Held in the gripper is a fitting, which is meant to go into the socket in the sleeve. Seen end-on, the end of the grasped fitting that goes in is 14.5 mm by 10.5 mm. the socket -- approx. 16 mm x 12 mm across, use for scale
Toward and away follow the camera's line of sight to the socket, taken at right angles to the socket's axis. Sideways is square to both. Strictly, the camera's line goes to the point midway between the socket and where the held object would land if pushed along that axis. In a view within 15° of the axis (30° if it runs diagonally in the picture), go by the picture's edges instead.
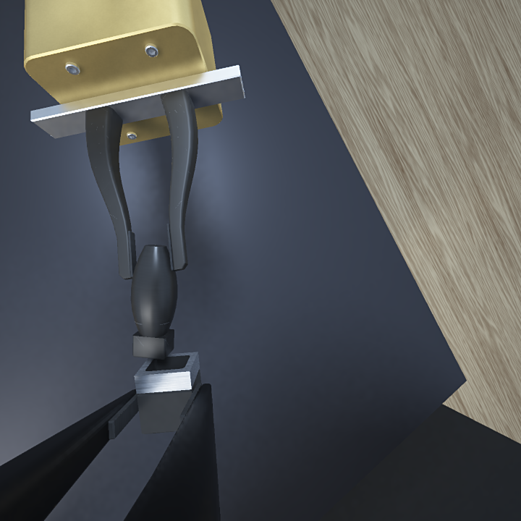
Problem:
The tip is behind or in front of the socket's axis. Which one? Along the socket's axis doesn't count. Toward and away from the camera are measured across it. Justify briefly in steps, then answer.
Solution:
Tip at (153, 353), socket at (168, 362)
Gap along the axis ≈ 2.2 mm
Pushed straight in, it lands at (154, 357)
Its miss has a component of 8.2 px away from the viewer
Scale that way ≈ 0.96 px/mm
Offset = 8.2 / 0.96 = 8.5 mm
Answer: Behind

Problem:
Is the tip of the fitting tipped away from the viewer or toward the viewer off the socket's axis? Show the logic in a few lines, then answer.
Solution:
If it were straight, the fitting would be seen about 68° from end-on
It's seen about 65° from end-on
Its back end leans 68 - 65 = 3° toward the viewer, so its tip points away from the viewer
Answer: Away

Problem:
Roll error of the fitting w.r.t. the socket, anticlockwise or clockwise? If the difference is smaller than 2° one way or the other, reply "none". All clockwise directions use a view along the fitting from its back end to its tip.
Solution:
Clockwise

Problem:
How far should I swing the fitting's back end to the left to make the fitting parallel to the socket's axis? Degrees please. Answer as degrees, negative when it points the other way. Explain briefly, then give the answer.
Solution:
Tip at (153, 353)
30 mm back along its center line: (155, 286)
If it were straight, that would be at (146, 286)
The difference has a component of 9.0 px to the right
At about 2.52 px/mm, that's 9.0 / 2.52 = 3.6 mm
Its back end leans asin(3.6 / 30) = 7° that way, so its tip points to the left
Answer: 7

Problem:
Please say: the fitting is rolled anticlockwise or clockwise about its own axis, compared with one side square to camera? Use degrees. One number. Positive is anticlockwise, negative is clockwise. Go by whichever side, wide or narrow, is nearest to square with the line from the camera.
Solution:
-24

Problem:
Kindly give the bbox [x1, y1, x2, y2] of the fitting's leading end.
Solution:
[132, 346, 173, 359]

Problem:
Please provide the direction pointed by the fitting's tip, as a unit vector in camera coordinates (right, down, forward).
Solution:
[-0.07, 0.99, 0.13]

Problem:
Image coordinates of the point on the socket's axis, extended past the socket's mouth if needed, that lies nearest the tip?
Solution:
(168, 358)

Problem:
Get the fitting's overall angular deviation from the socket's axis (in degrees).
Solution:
8
